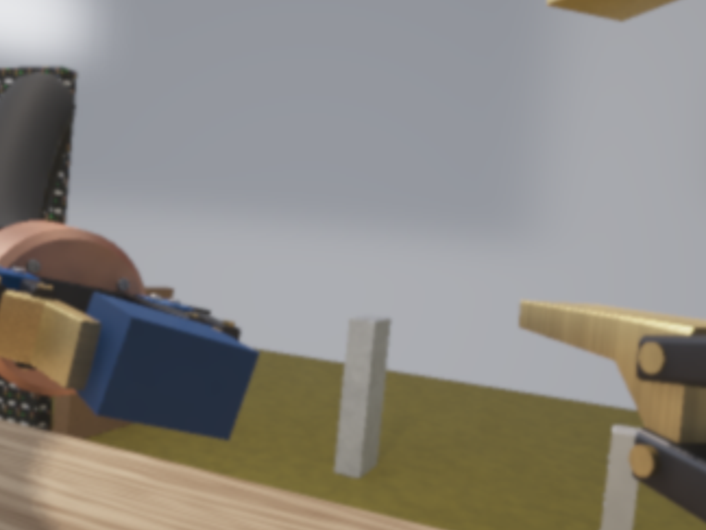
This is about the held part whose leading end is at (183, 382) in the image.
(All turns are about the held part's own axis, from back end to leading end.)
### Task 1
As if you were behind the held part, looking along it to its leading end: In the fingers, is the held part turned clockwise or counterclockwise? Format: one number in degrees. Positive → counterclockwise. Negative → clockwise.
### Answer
5
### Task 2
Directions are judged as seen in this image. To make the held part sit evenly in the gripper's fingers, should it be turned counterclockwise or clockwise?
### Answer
counterclockwise
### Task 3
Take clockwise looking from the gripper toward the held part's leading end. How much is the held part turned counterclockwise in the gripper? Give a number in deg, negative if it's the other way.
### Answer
5
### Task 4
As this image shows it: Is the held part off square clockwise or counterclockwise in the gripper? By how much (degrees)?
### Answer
clockwise, 5°
